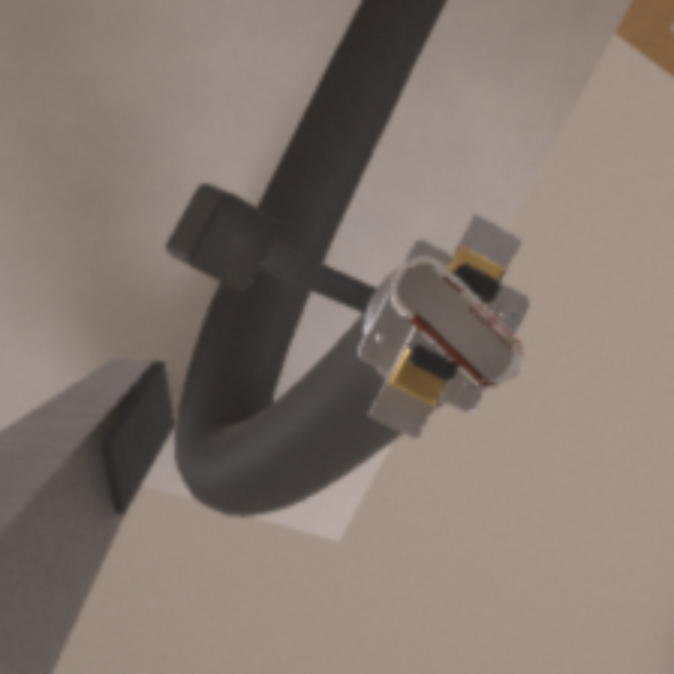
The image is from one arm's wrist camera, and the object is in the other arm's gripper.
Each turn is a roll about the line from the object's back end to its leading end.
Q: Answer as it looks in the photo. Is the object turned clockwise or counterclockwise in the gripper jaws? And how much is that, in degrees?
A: 16° clockwise
